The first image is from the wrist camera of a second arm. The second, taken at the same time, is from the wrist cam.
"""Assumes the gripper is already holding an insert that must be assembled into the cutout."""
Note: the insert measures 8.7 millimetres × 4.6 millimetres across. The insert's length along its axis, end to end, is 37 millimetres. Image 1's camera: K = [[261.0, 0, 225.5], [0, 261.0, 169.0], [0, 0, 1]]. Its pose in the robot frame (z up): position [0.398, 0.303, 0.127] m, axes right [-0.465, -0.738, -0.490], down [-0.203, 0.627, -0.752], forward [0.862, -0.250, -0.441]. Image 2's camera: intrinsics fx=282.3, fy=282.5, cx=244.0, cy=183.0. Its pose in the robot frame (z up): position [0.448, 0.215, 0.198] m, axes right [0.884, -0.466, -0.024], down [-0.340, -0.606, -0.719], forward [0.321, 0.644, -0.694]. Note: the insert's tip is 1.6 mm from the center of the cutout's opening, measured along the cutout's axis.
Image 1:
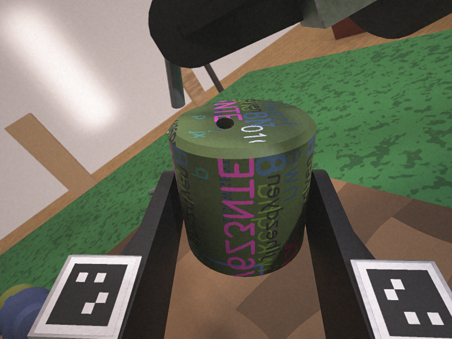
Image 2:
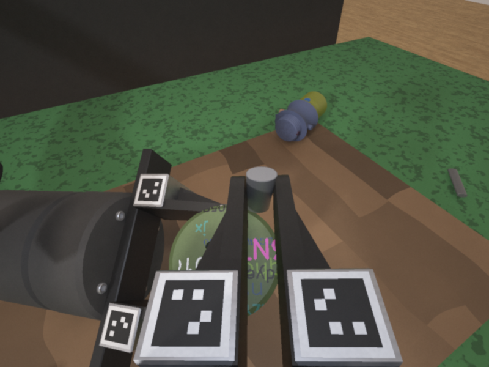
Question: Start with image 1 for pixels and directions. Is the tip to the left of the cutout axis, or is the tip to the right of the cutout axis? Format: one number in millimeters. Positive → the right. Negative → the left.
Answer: -13.8

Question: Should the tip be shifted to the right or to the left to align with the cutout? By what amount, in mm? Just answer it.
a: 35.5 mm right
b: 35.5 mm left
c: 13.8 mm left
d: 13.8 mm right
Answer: d

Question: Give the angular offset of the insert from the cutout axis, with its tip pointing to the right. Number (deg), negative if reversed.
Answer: -1

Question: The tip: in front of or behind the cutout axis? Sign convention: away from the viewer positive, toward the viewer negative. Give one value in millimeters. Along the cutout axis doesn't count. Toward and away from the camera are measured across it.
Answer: 17.2

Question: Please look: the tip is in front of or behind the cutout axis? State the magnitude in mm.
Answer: Behind, 17.2 mm

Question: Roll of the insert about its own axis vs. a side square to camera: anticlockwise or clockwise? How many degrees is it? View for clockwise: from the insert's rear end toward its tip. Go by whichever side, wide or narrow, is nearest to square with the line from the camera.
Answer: Clockwise, 9 degrees
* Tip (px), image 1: (178, 105)
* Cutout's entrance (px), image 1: (225, 123)
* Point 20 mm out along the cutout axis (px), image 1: (219, 47)
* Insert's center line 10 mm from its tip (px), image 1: (174, 74)
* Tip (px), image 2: (258, 207)
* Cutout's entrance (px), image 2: (217, 246)
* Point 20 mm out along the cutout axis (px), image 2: (207, 237)
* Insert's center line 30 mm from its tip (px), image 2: (260, 182)
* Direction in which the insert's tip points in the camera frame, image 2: [0.02, 0.33, 0.94]
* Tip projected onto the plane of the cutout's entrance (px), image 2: (258, 208)
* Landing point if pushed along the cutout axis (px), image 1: (179, 109)
